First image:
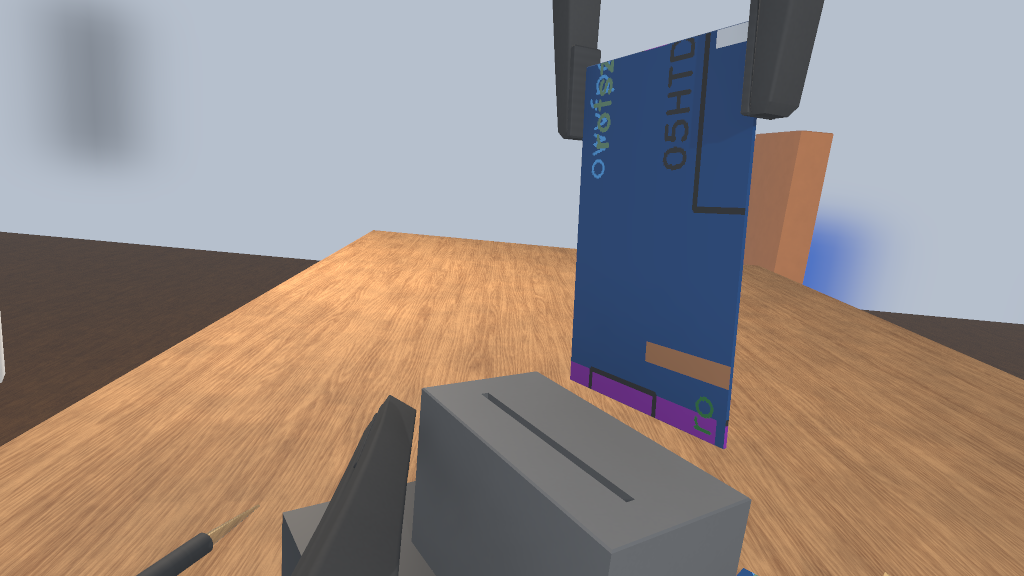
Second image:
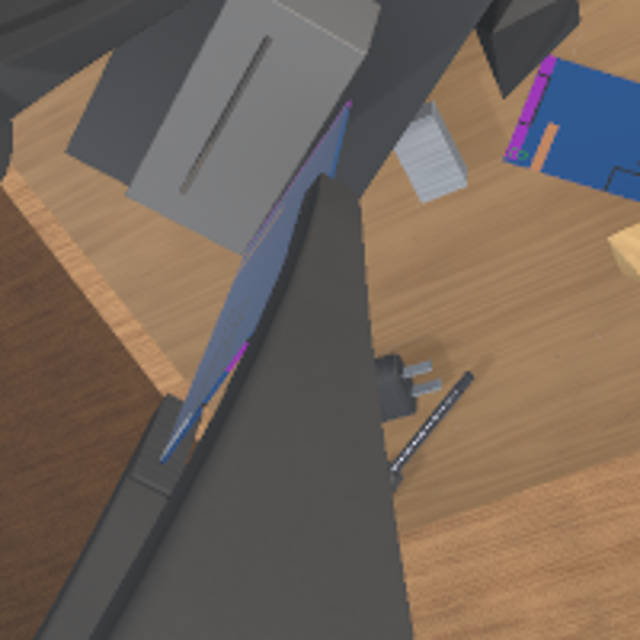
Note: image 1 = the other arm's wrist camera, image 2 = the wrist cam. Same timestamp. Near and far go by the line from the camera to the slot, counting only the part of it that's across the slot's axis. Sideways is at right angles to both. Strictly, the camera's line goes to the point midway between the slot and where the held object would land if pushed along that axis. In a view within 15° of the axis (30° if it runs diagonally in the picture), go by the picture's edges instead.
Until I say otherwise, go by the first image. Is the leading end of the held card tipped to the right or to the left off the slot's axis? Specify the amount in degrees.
Right, 4 deg

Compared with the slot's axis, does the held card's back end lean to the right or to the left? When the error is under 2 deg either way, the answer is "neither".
Left

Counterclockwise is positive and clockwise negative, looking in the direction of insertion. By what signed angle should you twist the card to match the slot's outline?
+3°

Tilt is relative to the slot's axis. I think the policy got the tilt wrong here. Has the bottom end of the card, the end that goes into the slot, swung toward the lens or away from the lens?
toward

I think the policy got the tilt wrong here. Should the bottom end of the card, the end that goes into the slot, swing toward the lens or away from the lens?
away

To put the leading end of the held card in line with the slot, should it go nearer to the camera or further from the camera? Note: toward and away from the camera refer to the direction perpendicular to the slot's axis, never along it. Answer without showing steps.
Nearer

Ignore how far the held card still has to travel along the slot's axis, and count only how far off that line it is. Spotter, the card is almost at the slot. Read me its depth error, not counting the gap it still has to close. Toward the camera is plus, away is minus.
-16 mm

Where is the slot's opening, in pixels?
(545, 438)

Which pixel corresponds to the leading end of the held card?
(636, 409)

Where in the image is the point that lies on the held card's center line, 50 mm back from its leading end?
(650, 205)

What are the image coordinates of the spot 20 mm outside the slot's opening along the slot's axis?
(555, 356)

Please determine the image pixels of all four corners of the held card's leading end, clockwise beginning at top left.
(572, 381), (575, 380), (720, 446), (717, 447)

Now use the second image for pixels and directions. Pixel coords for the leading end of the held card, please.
(297, 177)

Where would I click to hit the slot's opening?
(223, 118)

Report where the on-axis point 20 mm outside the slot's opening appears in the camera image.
(203, 150)

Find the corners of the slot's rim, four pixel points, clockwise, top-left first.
(265, 35), (273, 39), (185, 195), (178, 191)

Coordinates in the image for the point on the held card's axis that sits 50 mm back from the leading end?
(267, 265)

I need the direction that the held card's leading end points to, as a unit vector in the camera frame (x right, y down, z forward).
[0.00, -0.33, 0.94]

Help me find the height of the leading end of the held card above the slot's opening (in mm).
4 mm

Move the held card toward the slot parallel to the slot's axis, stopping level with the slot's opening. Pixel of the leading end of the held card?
(299, 170)

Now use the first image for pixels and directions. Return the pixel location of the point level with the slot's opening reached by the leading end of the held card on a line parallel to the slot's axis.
(633, 425)
